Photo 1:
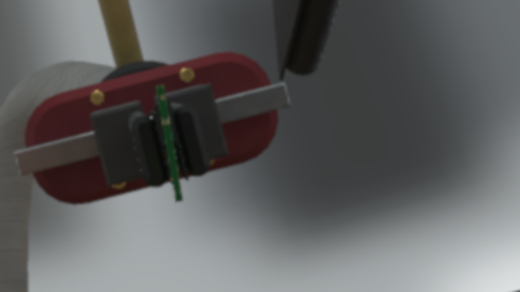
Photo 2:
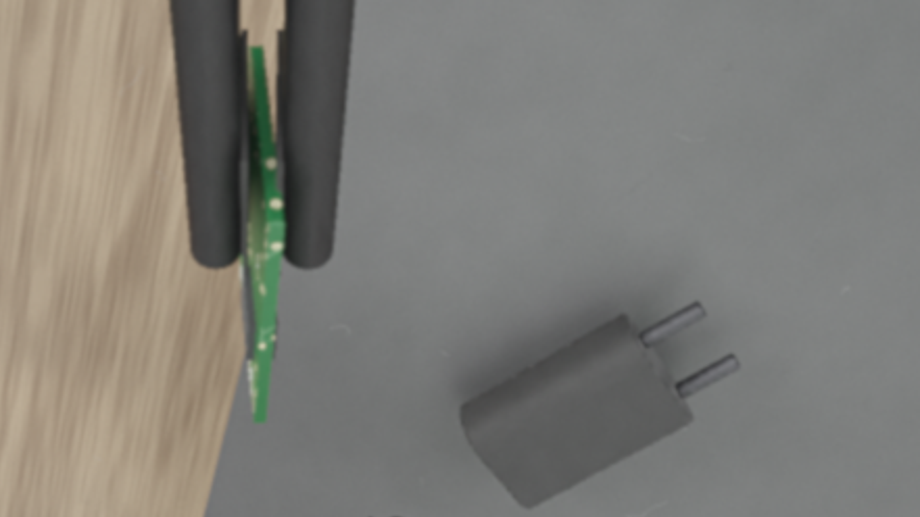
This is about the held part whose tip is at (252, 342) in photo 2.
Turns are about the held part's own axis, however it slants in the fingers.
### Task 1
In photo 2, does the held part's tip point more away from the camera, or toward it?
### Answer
away

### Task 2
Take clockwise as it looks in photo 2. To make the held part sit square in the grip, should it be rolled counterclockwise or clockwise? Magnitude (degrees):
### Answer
clockwise, 5°
